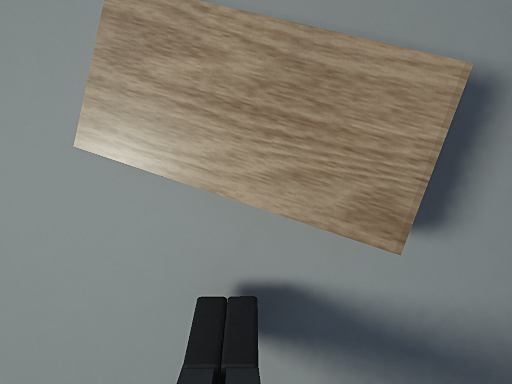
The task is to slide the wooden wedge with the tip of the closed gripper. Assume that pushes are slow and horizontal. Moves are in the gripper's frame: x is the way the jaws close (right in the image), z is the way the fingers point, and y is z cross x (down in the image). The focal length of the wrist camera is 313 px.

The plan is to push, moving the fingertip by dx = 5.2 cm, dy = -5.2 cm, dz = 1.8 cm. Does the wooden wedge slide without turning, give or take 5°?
No

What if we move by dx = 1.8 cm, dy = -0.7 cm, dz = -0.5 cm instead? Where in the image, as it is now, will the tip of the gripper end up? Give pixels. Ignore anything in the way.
(286, 313)
